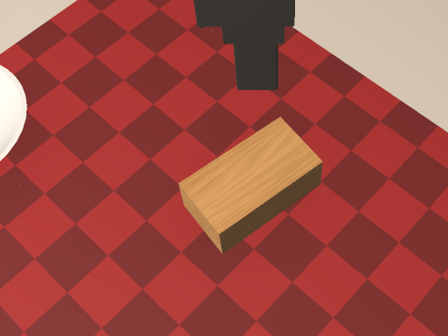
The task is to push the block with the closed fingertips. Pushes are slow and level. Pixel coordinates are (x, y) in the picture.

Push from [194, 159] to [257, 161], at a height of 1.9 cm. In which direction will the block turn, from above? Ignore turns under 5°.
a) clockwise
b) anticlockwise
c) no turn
a
